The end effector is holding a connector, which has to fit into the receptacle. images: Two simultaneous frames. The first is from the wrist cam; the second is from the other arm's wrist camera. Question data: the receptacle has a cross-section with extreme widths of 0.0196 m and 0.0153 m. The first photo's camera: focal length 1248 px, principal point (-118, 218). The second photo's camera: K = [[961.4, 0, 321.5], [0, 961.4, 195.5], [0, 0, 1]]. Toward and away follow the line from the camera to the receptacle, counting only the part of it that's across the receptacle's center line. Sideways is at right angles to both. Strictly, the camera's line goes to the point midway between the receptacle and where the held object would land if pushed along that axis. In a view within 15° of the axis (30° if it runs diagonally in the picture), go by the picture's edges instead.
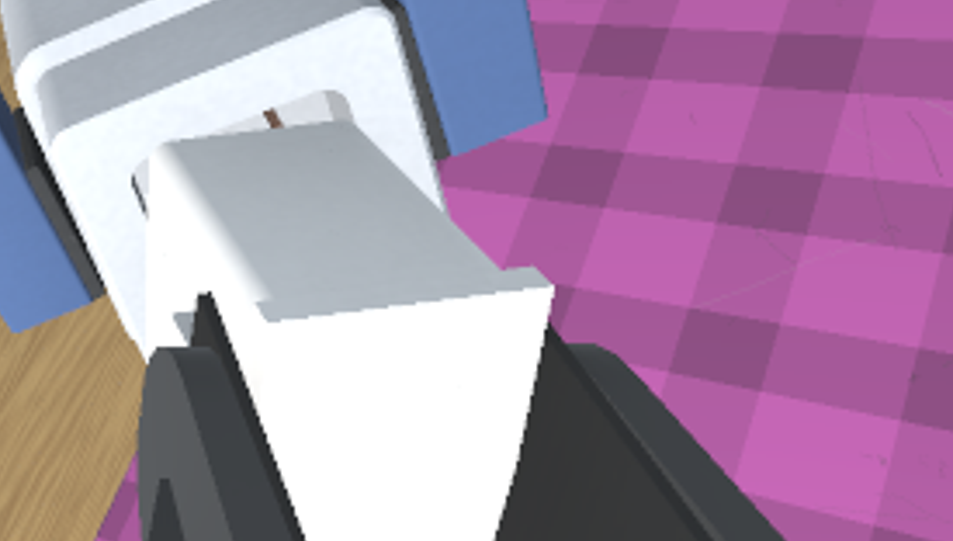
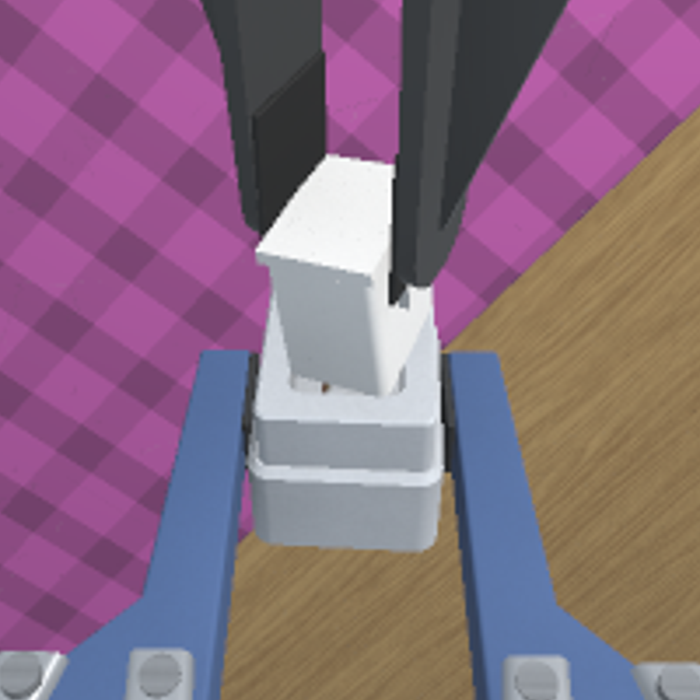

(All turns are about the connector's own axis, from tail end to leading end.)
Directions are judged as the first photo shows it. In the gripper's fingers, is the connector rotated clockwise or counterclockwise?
Counterclockwise

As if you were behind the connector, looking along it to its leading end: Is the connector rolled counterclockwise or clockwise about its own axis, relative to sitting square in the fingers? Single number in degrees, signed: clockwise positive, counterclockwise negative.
-4.3
